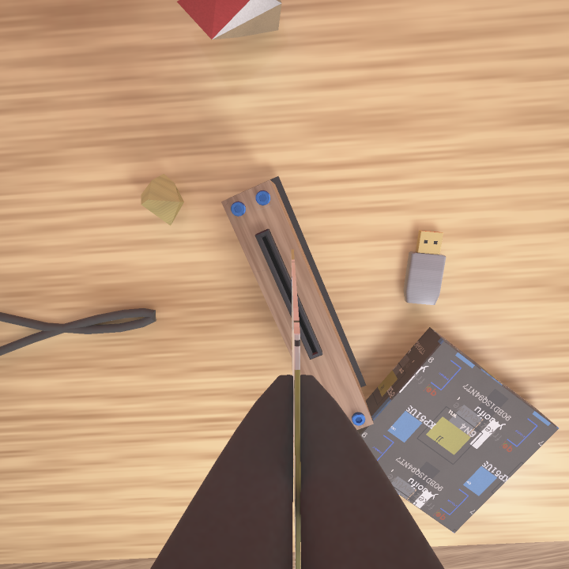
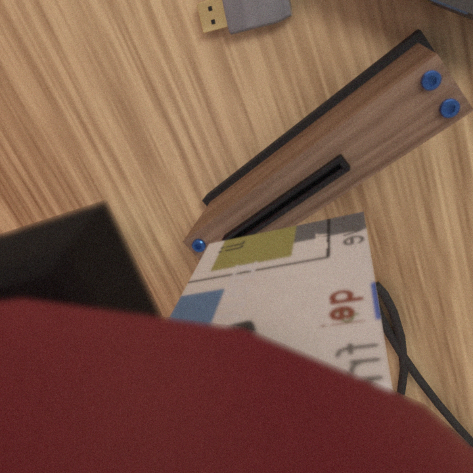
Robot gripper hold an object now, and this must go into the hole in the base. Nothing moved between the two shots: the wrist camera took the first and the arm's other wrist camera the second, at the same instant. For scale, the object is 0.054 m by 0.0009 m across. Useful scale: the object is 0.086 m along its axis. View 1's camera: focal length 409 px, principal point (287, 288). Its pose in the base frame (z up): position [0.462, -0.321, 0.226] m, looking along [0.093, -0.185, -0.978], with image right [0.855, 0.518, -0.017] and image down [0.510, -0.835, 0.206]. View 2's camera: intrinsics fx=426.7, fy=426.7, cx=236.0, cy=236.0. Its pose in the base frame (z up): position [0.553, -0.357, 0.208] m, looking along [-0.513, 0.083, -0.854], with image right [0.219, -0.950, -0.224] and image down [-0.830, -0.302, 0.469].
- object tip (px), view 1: (293, 321)
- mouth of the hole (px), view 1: (289, 296)
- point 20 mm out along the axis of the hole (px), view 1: (289, 308)
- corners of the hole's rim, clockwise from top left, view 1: (262, 239), (266, 237), (315, 351), (312, 352)
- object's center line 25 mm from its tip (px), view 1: (293, 347)
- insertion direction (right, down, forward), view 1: [0.02, -0.21, 0.98]
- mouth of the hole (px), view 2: (281, 207)
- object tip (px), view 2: (282, 229)
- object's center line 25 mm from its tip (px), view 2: (273, 267)
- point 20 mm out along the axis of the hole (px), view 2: (273, 231)
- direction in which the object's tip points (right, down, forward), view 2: [0.20, -0.45, 0.87]
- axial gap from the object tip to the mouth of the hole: 0.0231 m
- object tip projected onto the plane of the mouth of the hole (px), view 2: (290, 202)
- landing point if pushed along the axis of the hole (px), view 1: (293, 306)
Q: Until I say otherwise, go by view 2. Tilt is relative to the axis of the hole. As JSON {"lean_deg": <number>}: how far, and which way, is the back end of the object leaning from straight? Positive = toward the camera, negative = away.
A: {"lean_deg": 1.7}
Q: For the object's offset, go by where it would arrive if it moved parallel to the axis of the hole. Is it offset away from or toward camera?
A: Toward
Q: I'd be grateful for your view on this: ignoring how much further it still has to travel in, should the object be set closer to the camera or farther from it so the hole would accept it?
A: farther
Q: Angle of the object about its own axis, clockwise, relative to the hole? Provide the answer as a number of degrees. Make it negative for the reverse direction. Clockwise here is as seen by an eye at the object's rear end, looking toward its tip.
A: 22.7
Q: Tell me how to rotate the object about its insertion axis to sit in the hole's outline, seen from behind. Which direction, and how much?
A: Counterclockwise, 22.7 degrees
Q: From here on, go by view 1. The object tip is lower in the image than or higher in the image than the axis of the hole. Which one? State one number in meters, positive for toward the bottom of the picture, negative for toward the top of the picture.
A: 0.0041
